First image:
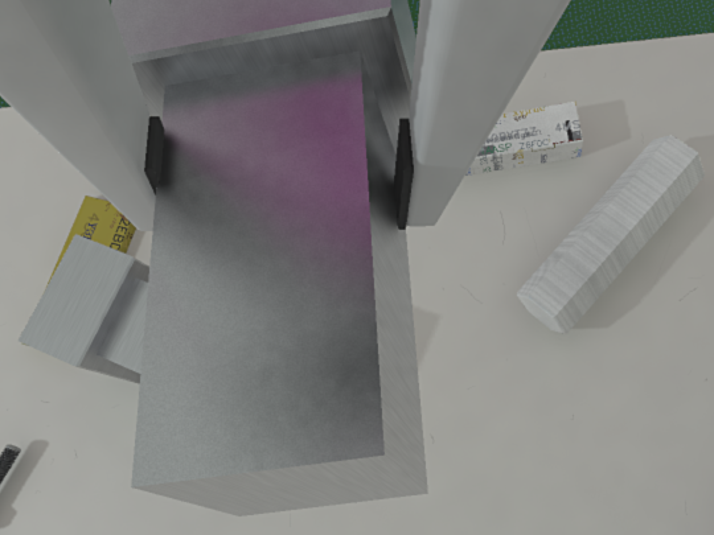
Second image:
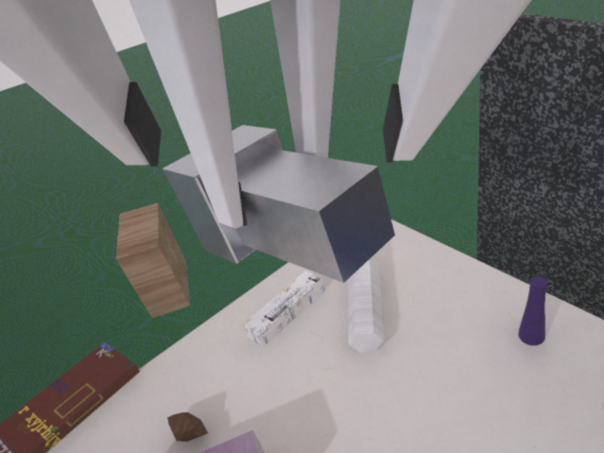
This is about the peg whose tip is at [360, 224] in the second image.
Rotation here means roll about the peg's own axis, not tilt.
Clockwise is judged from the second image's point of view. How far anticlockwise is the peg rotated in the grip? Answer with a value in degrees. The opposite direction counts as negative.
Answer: +15
